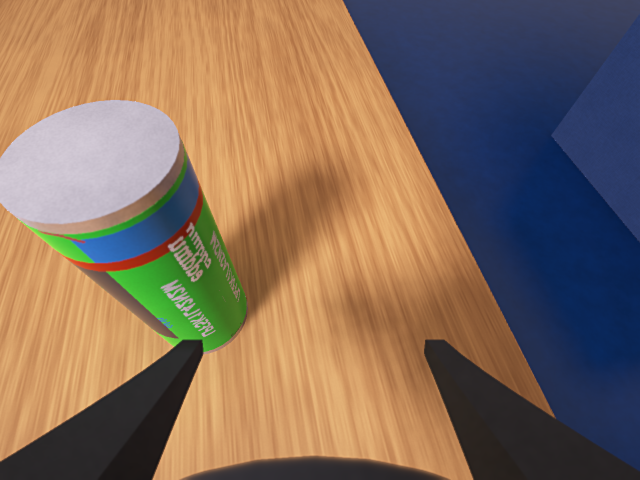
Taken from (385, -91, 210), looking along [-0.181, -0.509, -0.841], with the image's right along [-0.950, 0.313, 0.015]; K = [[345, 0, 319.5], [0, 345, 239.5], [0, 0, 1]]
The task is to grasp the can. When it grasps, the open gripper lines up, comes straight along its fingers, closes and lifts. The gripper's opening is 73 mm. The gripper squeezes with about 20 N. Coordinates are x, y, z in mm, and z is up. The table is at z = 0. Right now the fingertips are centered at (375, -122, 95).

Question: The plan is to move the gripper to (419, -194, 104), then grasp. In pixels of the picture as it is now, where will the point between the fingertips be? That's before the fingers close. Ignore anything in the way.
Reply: (152, 198)

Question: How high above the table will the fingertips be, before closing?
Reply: 104 mm

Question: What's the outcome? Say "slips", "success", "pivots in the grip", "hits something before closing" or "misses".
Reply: success

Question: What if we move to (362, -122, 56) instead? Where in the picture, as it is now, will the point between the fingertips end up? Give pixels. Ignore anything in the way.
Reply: (343, 361)

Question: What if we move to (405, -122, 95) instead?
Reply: (225, 374)

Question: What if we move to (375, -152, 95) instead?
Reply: (289, 267)

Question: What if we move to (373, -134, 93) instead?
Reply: (310, 311)
